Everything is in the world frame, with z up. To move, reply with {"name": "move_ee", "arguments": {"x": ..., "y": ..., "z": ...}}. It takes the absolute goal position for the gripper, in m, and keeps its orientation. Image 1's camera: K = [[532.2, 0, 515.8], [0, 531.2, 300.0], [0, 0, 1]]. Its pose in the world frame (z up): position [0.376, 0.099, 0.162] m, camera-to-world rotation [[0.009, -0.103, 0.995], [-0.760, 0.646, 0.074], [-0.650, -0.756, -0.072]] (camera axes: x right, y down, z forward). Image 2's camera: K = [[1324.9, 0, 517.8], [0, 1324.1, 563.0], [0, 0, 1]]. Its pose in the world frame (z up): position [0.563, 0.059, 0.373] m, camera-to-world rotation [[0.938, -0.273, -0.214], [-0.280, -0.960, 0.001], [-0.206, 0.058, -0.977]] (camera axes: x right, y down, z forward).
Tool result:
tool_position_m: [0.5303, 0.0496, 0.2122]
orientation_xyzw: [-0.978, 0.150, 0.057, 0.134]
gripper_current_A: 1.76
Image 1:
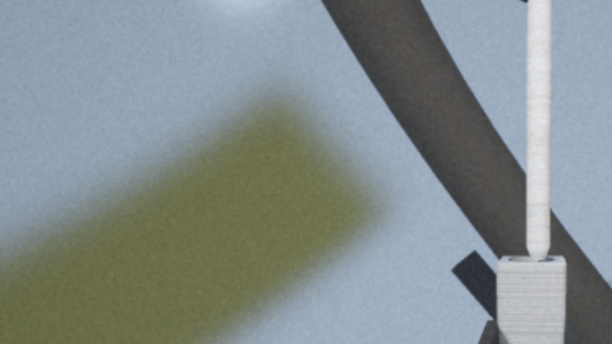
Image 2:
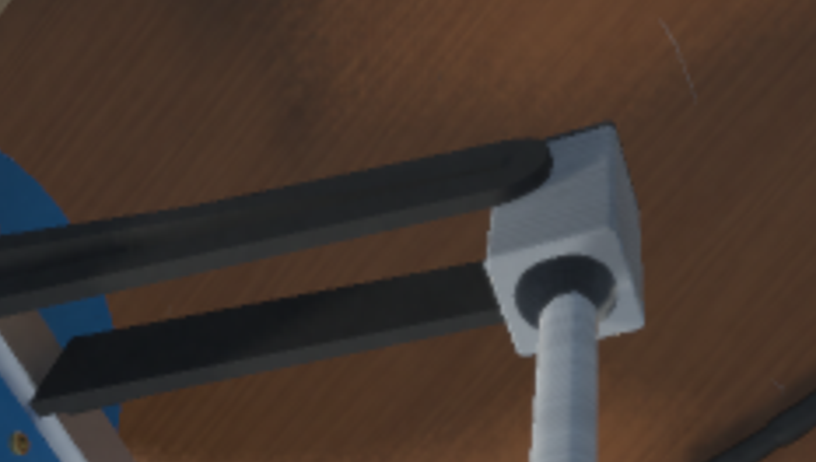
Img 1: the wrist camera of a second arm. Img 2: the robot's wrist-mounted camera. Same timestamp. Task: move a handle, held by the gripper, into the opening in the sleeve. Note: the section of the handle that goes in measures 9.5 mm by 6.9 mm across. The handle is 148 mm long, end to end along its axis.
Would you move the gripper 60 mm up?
{"name": "move_ee", "arguments": {"x": 0.5303, "y": 0.0496, "z": 0.2722}}
